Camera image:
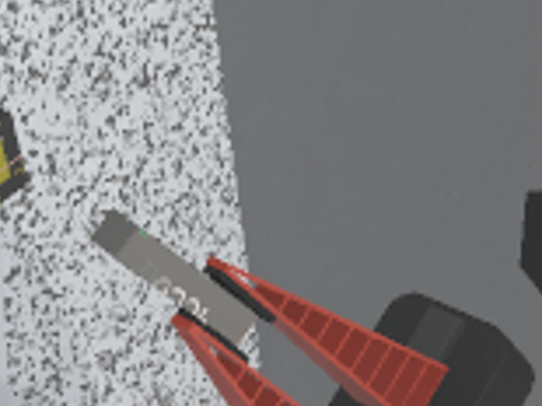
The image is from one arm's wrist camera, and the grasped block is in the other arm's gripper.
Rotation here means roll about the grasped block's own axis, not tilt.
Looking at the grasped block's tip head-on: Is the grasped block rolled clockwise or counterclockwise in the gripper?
Clockwise
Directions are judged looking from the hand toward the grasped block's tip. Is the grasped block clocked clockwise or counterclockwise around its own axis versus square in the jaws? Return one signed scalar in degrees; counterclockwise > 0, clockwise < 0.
11
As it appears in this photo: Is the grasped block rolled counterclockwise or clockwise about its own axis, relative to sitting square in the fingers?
Clockwise
